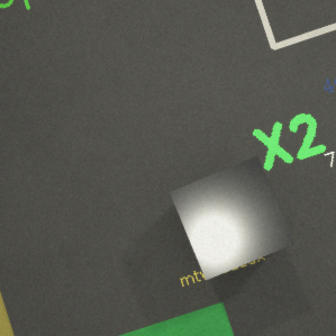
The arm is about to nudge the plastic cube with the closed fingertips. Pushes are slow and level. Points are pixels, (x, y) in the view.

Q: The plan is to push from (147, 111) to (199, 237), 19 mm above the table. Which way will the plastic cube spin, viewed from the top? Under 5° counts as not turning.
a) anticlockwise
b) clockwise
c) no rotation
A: a
